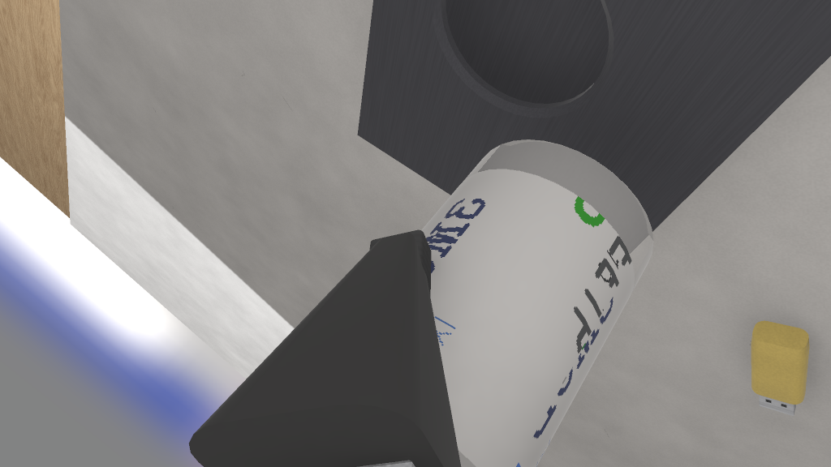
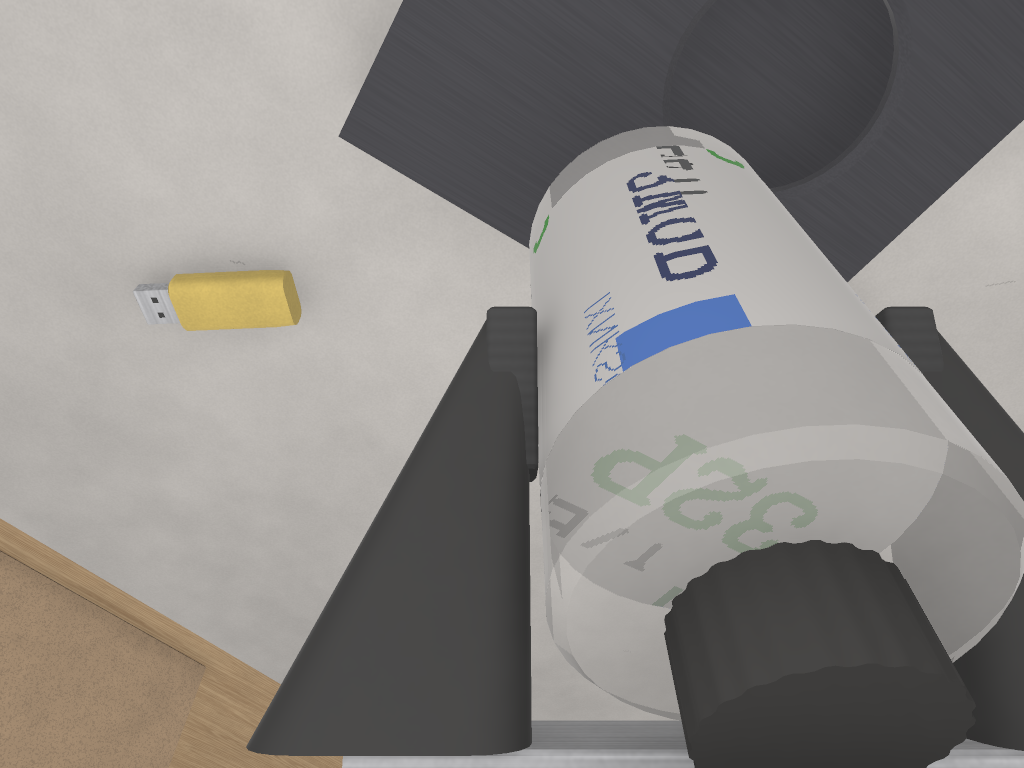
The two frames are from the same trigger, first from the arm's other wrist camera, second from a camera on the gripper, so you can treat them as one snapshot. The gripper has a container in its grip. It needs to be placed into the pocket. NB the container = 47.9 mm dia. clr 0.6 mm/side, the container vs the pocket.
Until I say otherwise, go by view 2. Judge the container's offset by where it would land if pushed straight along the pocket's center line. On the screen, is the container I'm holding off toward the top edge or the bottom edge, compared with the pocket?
bottom

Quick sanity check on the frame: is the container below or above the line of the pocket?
Below

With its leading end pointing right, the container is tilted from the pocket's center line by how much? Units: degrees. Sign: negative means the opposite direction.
0

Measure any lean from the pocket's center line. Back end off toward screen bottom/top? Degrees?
Toward screen top, 2°

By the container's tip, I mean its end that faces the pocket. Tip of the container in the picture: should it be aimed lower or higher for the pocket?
higher
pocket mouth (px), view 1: (515, 34)
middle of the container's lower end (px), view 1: (560, 212)
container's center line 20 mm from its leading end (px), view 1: (522, 267)
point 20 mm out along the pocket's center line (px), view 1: (478, 74)
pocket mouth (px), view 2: (784, 90)
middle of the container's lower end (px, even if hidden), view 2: (646, 243)
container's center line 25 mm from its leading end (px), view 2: (668, 306)
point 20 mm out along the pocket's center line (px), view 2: (816, 119)
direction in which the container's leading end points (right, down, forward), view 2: [0.00, -0.60, 0.80]
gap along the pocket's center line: 30 mm
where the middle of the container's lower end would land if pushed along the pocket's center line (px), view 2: (626, 185)
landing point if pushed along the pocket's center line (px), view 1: (607, 141)
